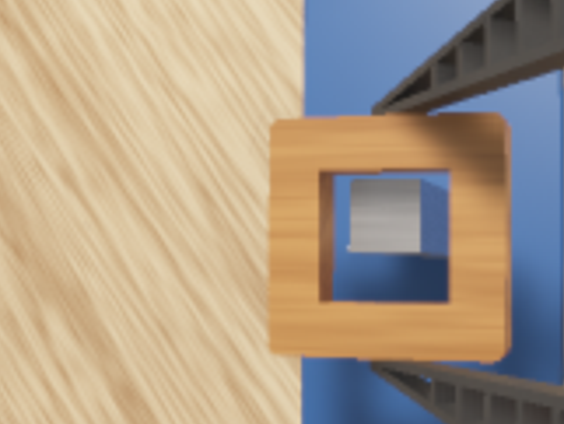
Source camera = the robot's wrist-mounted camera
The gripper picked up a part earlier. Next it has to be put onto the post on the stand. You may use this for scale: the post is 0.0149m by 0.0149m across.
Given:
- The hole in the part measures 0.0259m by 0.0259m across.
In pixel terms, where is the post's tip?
(384, 215)

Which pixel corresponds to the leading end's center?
(395, 238)

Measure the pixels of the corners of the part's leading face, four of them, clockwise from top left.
(286, 126), (511, 119), (510, 358), (284, 351)

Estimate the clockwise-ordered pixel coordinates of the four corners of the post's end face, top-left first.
(349, 179), (420, 178), (420, 252), (349, 252)

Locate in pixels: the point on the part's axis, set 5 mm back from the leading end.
(389, 237)

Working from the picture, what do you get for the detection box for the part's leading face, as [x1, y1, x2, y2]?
[284, 119, 511, 358]

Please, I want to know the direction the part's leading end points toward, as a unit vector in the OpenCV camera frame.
[0.32, 0.01, 0.95]

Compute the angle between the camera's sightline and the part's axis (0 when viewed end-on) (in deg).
13.6

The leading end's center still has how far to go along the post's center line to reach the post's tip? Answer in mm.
Unclear when looking along the axis: about 0 to 10 mm. A side view would help.

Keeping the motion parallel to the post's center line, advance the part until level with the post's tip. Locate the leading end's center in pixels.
(397, 238)

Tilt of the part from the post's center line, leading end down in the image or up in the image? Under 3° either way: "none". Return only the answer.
none

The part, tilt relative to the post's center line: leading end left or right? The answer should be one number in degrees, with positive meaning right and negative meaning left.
0.1

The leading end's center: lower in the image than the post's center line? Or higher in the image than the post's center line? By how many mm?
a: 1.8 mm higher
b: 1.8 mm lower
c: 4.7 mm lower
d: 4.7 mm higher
c

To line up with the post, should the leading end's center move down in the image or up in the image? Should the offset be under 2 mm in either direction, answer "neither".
up

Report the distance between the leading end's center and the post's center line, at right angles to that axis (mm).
5.4
